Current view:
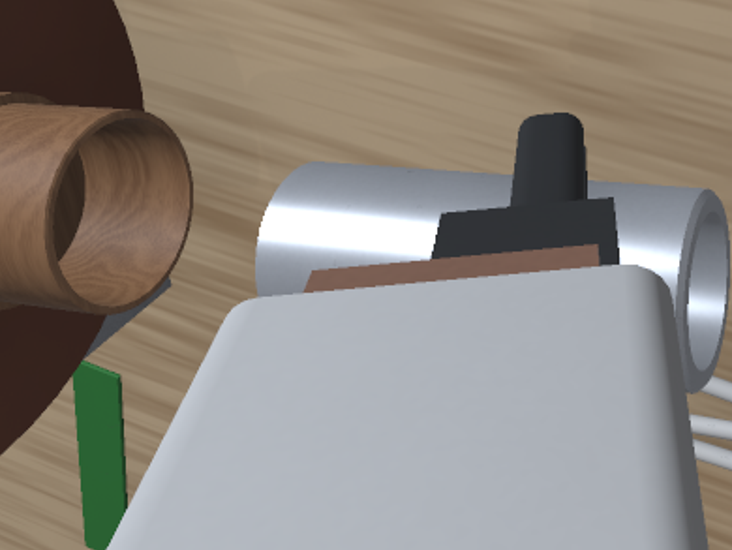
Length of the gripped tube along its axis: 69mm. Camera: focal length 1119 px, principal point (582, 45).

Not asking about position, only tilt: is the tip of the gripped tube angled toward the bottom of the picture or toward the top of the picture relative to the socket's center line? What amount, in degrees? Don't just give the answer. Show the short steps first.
Tip at (309, 249)
50 mm back along its center line: (588, 278)
If it were straight, that would be at (589, 277)
The difference has a component of 0.1 px toward the bottom of the picture
At about 6.69 px/mm, that's 0.1 / 6.69 = 0.0 mm
Its tail end leans asin(0.0 / 50) = 0° that way
Answer: 0°
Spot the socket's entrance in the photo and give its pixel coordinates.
(126, 211)
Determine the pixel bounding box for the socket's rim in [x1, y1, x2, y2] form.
[53, 117, 189, 306]
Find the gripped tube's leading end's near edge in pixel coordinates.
(257, 245)
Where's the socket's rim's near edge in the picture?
(55, 203)
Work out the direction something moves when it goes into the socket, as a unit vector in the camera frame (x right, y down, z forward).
[-0.94, -0.02, 0.35]
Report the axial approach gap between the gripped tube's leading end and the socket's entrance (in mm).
39.8 mm
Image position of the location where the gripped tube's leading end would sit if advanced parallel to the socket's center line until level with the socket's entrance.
(121, 230)
